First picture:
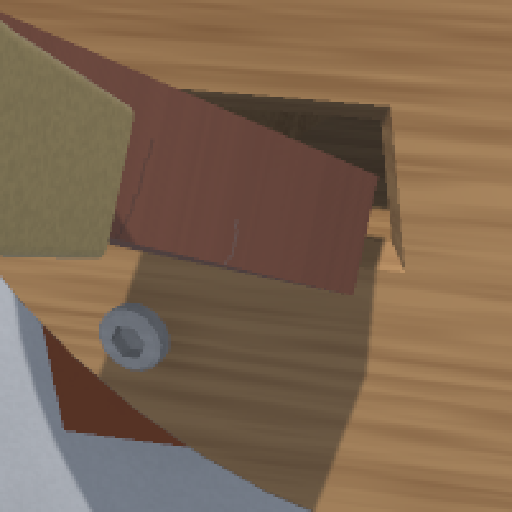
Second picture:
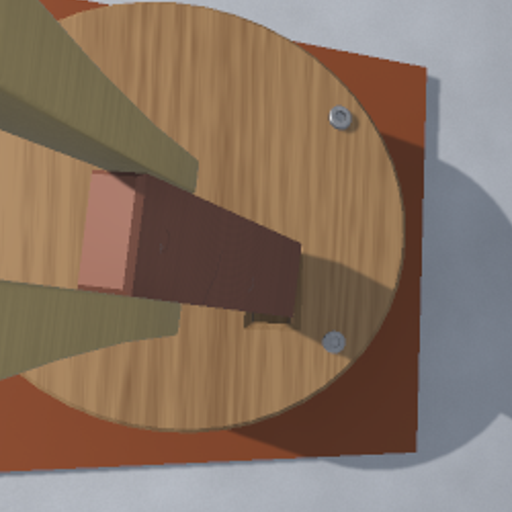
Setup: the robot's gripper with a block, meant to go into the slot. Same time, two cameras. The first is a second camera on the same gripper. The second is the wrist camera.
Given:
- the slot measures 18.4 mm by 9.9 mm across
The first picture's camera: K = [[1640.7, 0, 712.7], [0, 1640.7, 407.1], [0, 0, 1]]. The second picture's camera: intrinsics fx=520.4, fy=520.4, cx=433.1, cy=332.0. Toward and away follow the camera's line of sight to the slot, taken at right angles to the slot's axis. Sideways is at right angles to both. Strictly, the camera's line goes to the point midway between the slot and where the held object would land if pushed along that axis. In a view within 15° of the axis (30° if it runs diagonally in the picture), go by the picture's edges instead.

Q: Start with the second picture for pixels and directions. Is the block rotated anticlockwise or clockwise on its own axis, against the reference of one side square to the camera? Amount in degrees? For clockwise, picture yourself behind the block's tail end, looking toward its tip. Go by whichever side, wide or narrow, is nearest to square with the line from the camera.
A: 9 degrees anticlockwise
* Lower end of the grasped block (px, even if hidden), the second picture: [281, 279]
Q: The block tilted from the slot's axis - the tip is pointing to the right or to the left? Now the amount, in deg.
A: 29 degrees right
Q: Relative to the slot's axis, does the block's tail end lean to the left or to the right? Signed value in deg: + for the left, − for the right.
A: +29
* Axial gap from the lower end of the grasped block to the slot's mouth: 3.6 mm
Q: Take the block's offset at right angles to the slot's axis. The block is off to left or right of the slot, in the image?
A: Right
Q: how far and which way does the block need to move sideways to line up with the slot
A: 1.6 mm left
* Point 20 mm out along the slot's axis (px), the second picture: [276, 277]
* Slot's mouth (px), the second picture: [274, 285]
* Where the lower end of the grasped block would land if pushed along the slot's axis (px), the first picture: [284, 199]
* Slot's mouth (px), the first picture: [266, 179]
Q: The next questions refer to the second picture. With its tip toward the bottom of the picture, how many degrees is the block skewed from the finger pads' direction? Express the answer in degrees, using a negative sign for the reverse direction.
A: 0
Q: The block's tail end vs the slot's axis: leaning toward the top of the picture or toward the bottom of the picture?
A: Up
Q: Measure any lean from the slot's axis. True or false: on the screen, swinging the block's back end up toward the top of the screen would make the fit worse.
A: True
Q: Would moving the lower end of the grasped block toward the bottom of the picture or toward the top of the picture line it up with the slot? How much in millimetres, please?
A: 1.3 mm down
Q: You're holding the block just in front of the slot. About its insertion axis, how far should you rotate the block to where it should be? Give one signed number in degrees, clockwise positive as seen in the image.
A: -6°
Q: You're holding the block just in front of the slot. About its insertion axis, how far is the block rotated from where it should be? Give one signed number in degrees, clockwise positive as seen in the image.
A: +6°
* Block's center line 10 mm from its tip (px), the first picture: [198, 195]
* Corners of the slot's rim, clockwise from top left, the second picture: [253, 246], [296, 249], [293, 323], [251, 322]
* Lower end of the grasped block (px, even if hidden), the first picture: [263, 215]
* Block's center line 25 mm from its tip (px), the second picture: [219, 262]
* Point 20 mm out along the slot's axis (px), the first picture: [126, 279]
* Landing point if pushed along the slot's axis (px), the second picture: [280, 280]
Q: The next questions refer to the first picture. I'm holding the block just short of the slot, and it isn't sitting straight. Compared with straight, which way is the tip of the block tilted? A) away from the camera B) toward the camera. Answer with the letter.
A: A
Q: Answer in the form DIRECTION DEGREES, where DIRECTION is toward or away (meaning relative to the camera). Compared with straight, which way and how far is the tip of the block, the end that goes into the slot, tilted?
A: away 19
